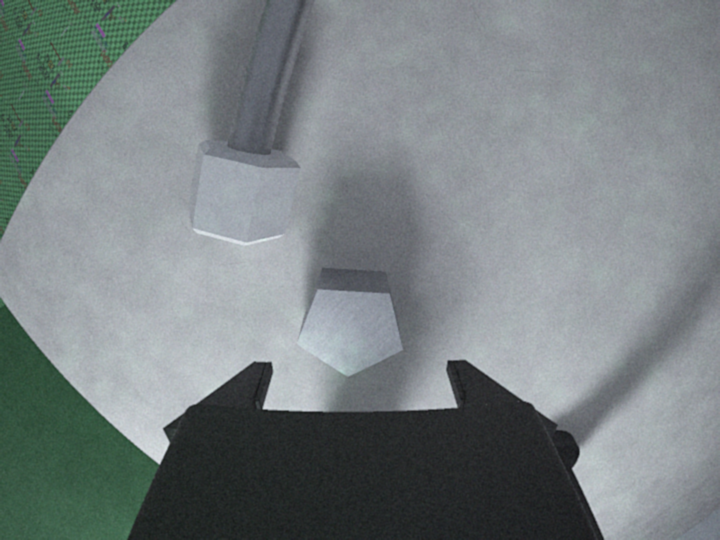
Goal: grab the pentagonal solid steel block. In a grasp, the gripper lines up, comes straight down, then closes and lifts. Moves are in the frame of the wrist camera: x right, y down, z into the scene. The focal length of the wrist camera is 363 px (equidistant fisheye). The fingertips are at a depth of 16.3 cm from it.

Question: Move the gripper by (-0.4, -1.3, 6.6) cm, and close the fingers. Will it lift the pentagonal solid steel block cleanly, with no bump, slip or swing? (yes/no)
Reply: yes
